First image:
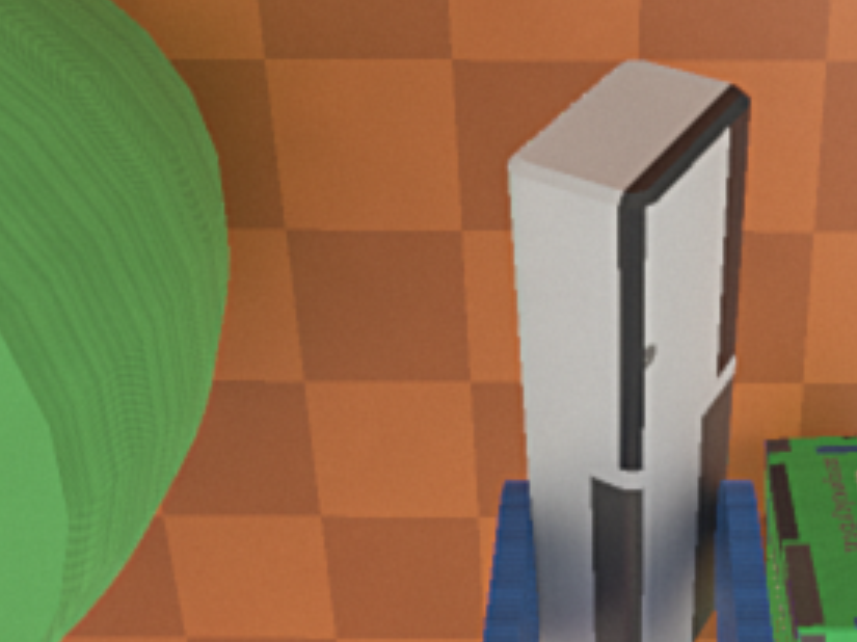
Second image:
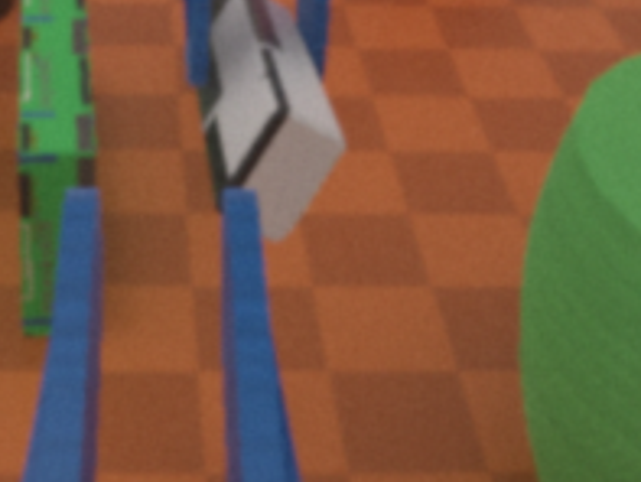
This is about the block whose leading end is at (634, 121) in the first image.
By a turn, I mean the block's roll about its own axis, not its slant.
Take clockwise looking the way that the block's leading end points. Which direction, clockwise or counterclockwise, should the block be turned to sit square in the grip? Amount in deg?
Clockwise, 29°
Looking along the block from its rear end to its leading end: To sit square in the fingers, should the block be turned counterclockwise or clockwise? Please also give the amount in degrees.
Clockwise, 29°
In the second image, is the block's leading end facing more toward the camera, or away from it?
Toward
